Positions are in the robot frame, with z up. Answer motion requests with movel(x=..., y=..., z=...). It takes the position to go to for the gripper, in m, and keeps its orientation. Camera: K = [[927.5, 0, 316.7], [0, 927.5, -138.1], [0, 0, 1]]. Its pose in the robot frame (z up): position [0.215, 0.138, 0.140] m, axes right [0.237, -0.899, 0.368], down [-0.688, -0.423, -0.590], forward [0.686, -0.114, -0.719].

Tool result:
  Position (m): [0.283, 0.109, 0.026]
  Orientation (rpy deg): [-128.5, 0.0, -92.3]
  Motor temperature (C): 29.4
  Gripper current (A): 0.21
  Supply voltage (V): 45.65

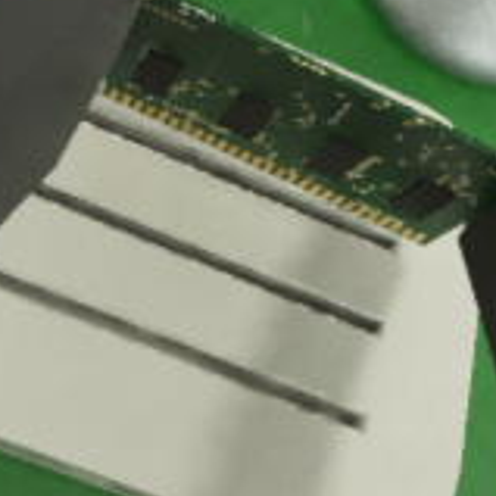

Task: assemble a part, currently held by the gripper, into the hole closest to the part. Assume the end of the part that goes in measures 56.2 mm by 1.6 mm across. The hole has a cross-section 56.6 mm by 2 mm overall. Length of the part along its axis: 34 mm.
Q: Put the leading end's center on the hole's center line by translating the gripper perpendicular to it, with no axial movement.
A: movel(x=0.282, y=0.112, z=0.026)
